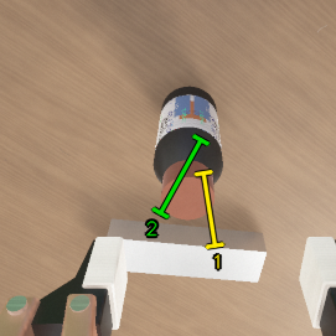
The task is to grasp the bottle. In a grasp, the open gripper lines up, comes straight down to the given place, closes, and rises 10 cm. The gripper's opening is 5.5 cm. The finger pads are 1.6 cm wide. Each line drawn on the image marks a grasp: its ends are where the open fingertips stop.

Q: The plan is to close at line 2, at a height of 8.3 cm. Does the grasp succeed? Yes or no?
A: Yes
